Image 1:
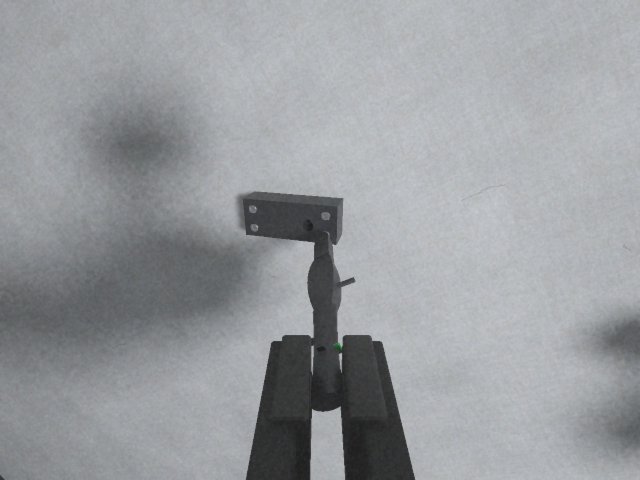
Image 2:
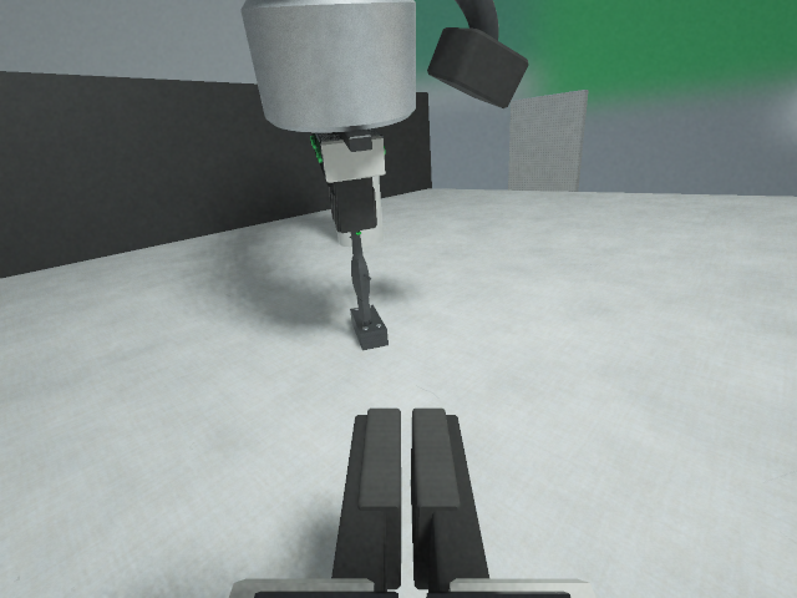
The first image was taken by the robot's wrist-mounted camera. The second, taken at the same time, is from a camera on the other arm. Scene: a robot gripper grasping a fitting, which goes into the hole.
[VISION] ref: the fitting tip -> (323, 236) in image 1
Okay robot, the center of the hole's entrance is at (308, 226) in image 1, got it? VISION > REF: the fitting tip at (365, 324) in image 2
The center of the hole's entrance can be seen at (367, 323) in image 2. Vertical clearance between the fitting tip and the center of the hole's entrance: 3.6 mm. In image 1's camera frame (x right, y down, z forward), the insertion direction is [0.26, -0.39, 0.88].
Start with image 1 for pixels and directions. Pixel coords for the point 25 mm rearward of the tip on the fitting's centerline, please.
(324, 261)
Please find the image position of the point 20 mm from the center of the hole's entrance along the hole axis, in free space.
(294, 242)
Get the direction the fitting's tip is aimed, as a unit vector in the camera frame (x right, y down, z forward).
[0.00, -0.43, 0.90]
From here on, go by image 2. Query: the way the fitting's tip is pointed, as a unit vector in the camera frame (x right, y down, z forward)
[0.03, 0.80, 0.60]
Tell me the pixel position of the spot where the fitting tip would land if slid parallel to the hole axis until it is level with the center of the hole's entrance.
(366, 329)
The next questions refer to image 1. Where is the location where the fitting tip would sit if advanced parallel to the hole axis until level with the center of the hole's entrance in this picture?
(325, 233)
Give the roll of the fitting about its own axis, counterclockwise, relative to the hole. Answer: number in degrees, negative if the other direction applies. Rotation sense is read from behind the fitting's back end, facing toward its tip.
24
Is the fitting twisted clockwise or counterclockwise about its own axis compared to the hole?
counterclockwise
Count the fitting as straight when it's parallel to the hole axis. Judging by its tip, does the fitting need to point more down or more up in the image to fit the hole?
down
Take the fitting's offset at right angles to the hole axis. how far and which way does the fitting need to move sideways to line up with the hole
9 mm left
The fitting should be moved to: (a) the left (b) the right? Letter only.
a
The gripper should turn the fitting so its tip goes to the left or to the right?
So the tip goes to the right.
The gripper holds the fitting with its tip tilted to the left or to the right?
The tip is tilted to the left.
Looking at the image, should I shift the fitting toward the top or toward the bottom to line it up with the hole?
Shift it toward the top of the image.
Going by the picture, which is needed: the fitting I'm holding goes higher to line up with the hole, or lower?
higher
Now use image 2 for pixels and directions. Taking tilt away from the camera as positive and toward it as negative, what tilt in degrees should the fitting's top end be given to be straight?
+15°
